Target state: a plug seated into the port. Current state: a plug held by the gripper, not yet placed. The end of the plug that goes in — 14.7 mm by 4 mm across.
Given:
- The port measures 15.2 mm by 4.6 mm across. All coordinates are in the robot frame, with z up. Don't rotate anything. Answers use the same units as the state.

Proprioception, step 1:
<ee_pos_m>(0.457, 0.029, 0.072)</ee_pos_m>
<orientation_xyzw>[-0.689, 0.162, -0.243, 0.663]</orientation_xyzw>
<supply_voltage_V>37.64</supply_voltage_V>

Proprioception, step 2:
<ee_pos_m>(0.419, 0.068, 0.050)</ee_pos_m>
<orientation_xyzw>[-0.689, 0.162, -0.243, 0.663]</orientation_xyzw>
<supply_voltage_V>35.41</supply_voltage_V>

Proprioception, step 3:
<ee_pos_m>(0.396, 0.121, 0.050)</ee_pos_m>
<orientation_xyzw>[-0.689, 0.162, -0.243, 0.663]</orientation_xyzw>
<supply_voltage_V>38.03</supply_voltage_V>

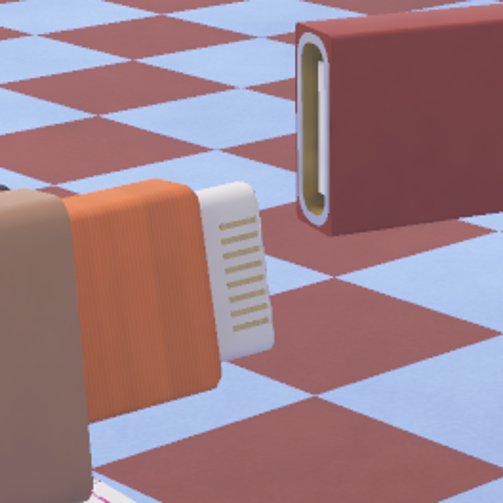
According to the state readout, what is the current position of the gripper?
(0.396, 0.121, 0.050)

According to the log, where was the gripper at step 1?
(0.457, 0.029, 0.072)
